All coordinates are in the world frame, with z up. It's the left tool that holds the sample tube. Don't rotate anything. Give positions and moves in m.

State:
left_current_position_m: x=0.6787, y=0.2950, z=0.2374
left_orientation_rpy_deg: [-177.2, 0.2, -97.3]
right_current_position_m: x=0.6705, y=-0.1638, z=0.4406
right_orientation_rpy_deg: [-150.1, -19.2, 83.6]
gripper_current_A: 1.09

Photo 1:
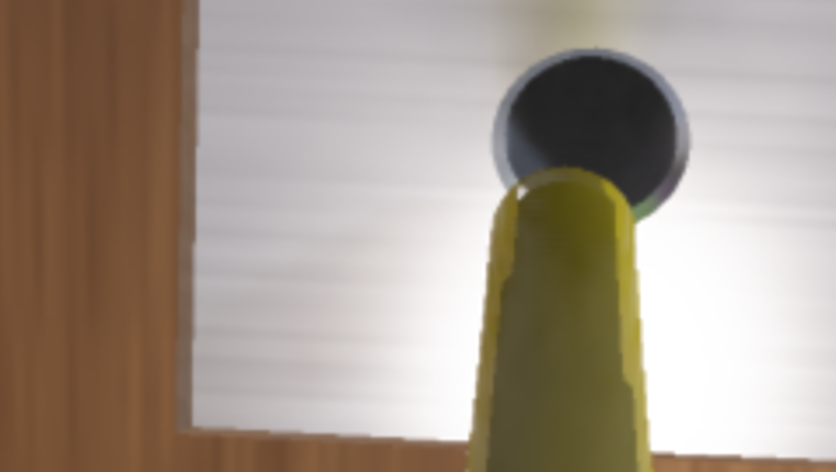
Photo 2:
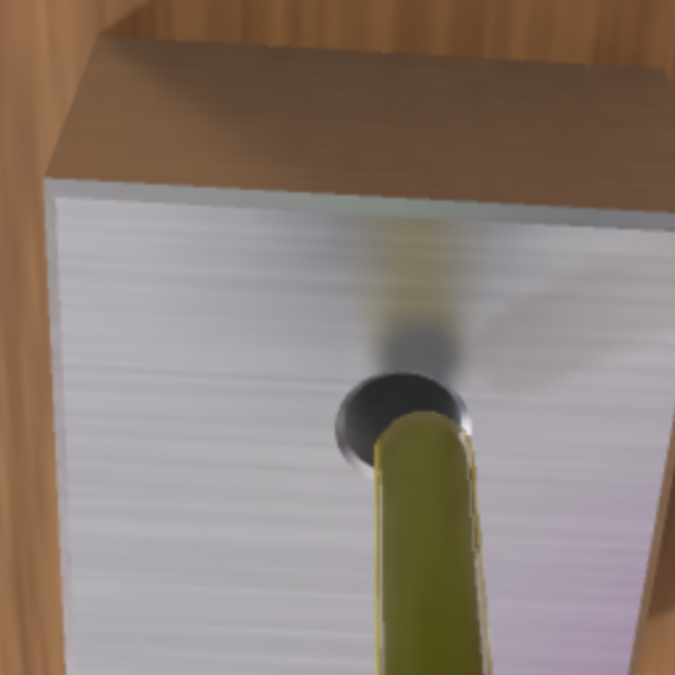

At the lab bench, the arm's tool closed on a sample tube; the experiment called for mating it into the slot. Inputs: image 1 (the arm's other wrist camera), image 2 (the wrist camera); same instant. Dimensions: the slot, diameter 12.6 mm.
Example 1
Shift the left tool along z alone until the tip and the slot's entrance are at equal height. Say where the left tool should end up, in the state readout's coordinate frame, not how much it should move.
x=0.6787, y=0.2950, z=0.2283
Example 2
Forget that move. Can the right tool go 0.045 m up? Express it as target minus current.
x=0.0000, y=0.0000, z=0.0450
